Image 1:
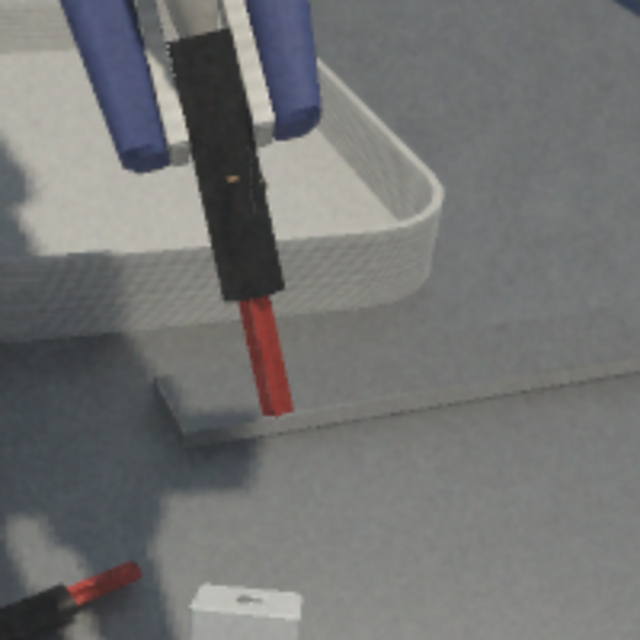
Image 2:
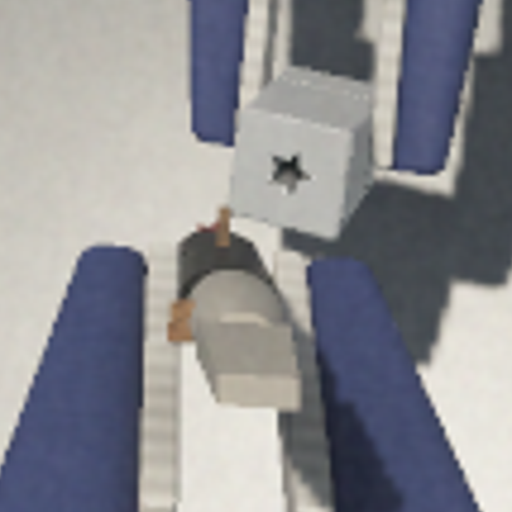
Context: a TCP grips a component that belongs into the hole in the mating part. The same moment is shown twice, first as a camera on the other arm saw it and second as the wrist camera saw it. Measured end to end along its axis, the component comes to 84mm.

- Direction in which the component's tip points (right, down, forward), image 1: [0.23, 0.96, 0.19]
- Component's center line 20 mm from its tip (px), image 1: (245, 252)
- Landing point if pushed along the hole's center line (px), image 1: (269, 598)
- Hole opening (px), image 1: (247, 598)
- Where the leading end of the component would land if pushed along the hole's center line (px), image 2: (264, 179)
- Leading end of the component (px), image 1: (279, 412)
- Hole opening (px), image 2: (288, 173)
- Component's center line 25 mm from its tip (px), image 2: (221, 266)
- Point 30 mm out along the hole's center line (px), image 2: (219, 255)
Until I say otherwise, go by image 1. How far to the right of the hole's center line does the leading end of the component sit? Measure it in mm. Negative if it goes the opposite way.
2.6
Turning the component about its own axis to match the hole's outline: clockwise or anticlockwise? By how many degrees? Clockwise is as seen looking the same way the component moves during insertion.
Unclear from this view: somewhere between 32 degrees clockwise and 0 degrees. A closer look or another angle would help.
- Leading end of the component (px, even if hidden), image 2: (212, 237)
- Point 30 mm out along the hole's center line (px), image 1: (261, 348)
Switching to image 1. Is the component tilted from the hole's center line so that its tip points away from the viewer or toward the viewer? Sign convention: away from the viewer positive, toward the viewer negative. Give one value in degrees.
14
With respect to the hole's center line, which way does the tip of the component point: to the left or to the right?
Right
